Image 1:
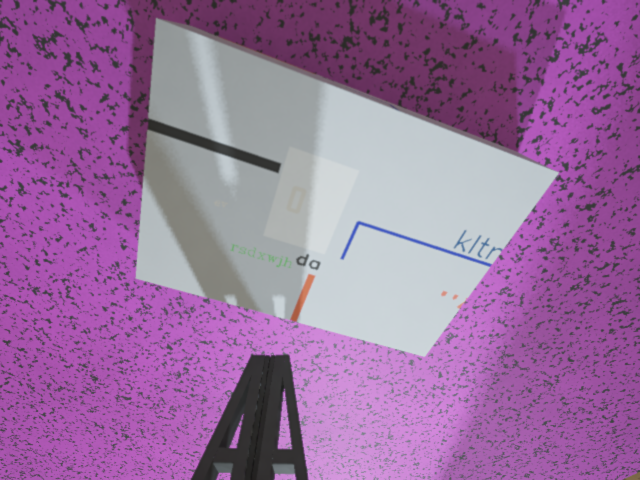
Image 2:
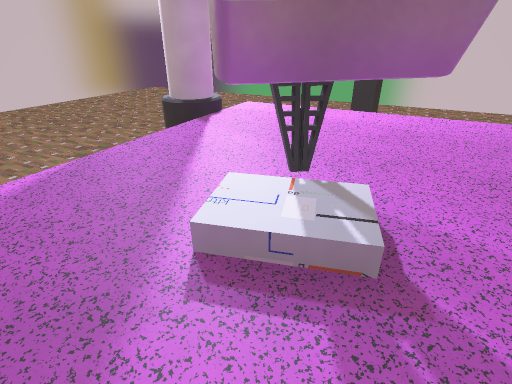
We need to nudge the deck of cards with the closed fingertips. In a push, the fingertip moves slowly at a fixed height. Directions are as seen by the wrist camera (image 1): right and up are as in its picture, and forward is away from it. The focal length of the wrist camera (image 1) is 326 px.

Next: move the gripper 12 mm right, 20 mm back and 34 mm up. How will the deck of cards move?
It slides along with almost no turn.
